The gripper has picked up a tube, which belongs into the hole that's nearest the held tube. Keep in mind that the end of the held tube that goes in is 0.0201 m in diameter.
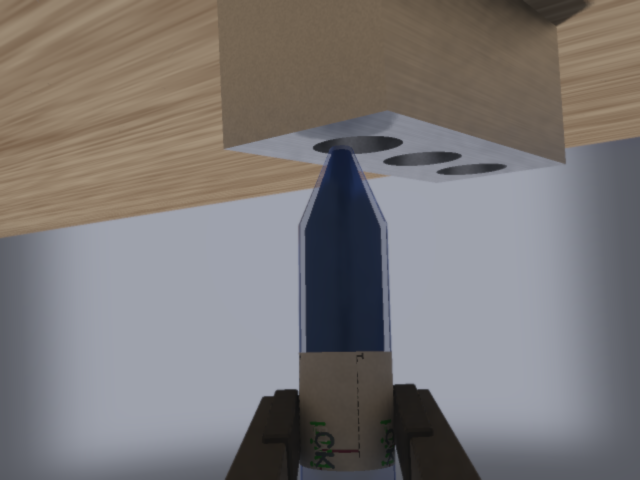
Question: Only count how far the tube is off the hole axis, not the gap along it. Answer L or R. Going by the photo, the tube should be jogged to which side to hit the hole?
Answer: R
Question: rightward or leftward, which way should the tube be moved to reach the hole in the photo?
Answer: rightward
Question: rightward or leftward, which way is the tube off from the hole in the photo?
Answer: leftward
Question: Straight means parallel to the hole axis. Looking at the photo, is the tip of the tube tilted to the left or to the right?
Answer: To the right.
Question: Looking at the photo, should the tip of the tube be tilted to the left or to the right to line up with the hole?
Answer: To the left.
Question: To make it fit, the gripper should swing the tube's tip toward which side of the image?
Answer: Left
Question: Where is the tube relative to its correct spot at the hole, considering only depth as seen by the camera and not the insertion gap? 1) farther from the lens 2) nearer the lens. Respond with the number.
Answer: 2
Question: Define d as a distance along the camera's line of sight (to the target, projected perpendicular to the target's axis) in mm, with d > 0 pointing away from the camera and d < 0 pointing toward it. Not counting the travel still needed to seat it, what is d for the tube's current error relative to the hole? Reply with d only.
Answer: -8
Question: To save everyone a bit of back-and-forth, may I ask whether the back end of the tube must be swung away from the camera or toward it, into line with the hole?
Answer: Away
